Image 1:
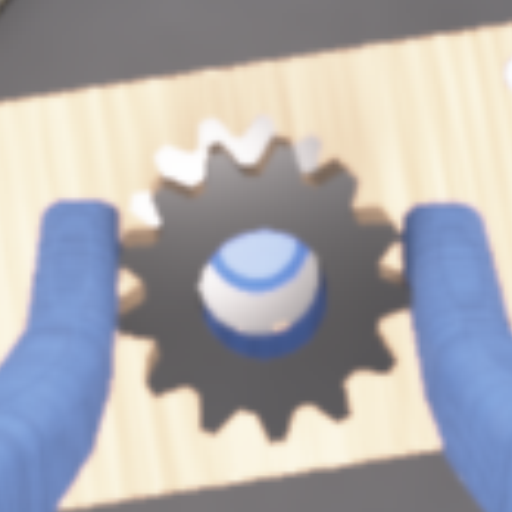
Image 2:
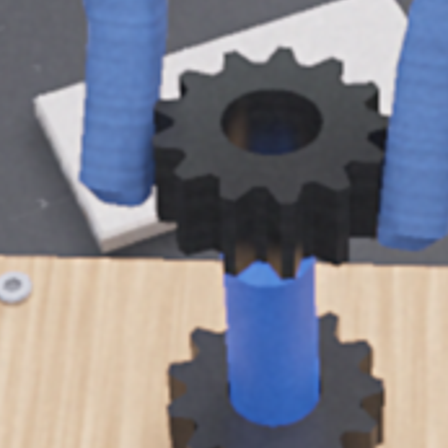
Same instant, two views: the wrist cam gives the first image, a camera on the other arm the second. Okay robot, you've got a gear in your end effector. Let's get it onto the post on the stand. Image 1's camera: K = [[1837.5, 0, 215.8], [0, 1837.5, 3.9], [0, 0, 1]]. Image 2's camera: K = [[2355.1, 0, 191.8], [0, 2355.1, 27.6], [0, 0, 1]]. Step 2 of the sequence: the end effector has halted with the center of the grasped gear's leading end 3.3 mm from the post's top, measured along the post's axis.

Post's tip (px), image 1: x=256, y=238
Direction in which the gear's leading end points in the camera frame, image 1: [-0.02, -0.02, 1.00]
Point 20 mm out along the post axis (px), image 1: x=266, y=243
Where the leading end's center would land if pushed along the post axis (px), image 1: x=257, y=272
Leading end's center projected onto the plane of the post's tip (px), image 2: x=273, y=218
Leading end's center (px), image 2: x=272, y=197
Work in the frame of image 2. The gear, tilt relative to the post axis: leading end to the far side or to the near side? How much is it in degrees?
7° to the near side
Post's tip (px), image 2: x=267, y=241
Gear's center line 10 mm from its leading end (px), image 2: x=271, y=122
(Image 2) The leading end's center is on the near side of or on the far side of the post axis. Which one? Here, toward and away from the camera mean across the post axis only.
Far side
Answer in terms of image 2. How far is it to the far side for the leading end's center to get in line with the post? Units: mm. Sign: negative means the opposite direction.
-2.9
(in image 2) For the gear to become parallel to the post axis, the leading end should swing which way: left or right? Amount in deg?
1° right
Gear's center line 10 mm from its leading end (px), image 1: x=264, y=295
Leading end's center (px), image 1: x=258, y=274
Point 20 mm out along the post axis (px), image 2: x=261, y=107
